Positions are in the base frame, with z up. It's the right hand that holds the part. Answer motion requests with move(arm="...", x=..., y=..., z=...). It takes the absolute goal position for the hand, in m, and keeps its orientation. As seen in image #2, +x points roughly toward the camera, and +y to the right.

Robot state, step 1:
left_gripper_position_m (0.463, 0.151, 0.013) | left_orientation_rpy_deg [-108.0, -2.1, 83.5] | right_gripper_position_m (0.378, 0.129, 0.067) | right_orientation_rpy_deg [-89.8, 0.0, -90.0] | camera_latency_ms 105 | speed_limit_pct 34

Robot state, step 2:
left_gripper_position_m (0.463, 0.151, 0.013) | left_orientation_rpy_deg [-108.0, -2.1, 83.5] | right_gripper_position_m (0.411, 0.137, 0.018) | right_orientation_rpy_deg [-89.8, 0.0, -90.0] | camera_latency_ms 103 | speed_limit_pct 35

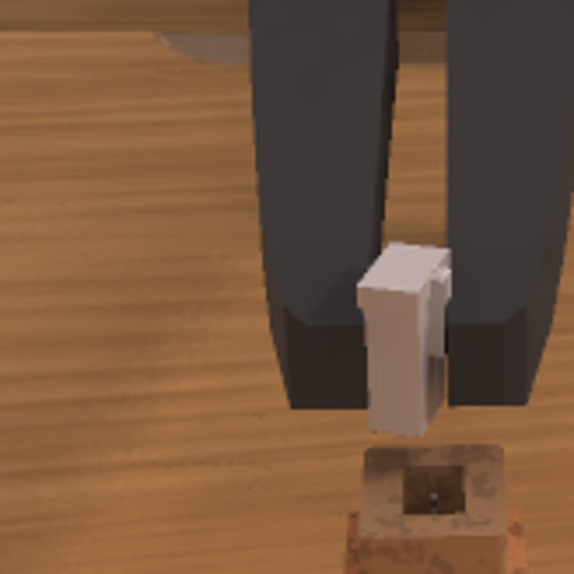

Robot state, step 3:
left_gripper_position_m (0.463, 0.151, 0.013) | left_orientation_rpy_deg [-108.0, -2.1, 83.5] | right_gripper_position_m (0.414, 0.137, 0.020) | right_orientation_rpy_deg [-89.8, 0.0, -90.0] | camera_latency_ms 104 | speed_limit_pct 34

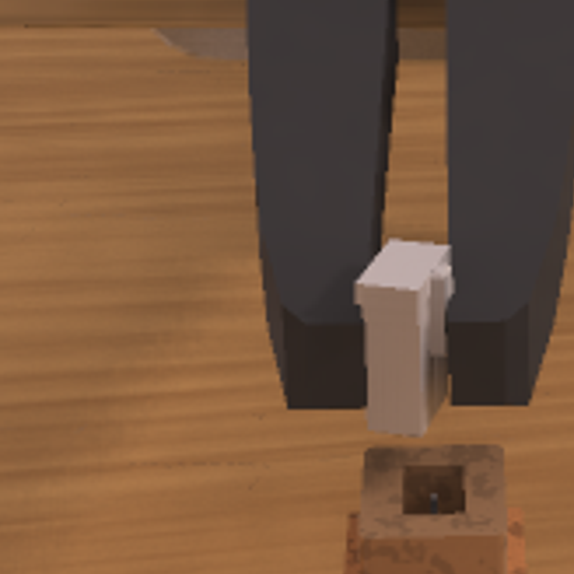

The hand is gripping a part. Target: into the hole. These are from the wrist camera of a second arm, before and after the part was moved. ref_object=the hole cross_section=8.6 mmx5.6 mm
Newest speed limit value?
34%
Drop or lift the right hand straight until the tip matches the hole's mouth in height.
move(arm="right", x=0.414, y=0.137, z=0.012)
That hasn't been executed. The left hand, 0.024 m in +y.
move(arm="left", x=0.463, y=0.175, z=0.013)
